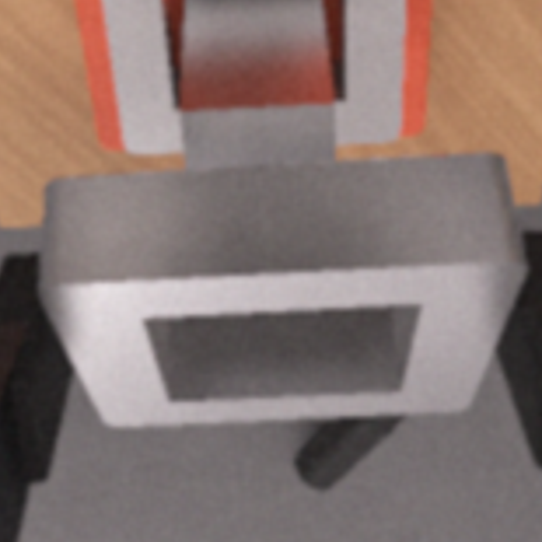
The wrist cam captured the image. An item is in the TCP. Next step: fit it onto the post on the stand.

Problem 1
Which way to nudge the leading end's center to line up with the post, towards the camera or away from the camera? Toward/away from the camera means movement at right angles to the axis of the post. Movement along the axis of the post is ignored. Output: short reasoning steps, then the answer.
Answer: Leading end at (276, 259), post at (260, 168)
Gap along the axis ≈ 21.5 mm
Pushed straight on, it lands at (271, 155)
Its miss has a component of 12.4 px towards the camera
Scale that way ≈ 5.4 px/mm
Offset = 12.4 / 5.4 = 2.3 mm
So: Away
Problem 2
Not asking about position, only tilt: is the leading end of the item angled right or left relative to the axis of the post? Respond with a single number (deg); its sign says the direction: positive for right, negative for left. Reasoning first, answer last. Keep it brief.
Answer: Leading end at (276, 259)
10 mm back along its center line: (281, 334)
If it were straight, that would be at (279, 317)
The difference has a component of 1.5 px right
At about 8.21 px/mm, that's 1.5 / 8.21 = 0.2 mm
Its tail end leans asin(0.2 / 10) = 1° that way, so its leading end points left
So: -1
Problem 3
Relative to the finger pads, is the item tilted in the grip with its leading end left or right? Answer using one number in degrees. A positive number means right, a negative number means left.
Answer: -1
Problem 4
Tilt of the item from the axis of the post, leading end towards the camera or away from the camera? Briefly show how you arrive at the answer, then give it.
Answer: If it were straight, the item would be seen about 44° from end-on
It's seen about 66° from end-on
Its tail end leans 66 - 44 = 22° away from the camera, so its leading end points towards the camera
So: Towards
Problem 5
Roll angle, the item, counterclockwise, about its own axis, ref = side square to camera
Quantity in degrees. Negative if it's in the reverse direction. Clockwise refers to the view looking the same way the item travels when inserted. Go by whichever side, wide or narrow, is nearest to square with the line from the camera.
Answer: -1
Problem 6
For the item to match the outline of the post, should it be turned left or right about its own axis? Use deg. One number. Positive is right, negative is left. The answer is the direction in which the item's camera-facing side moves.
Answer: 0
